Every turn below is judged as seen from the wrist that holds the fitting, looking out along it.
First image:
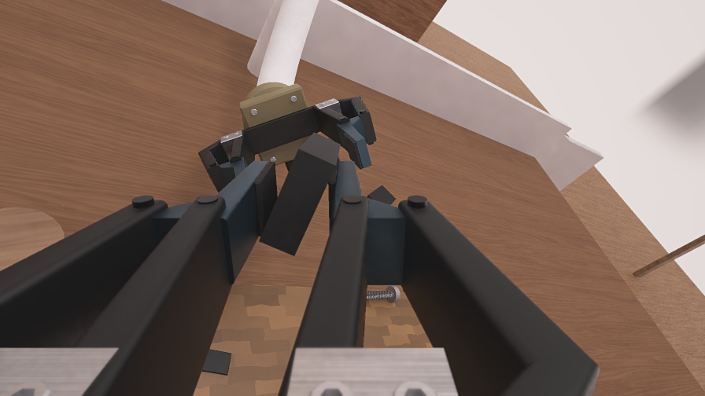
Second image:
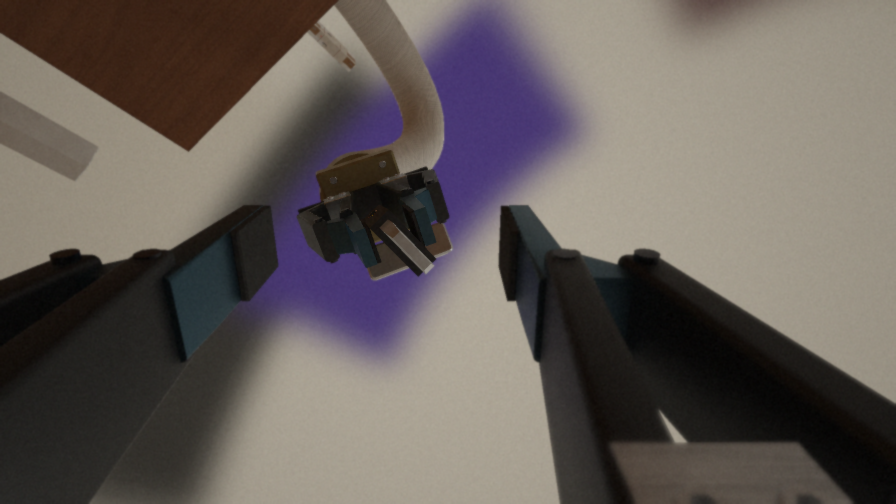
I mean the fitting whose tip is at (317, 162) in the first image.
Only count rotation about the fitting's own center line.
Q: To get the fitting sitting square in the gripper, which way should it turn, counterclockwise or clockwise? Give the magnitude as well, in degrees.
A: 25 deg counterclockwise

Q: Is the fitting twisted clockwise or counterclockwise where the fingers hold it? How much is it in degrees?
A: 25 deg clockwise
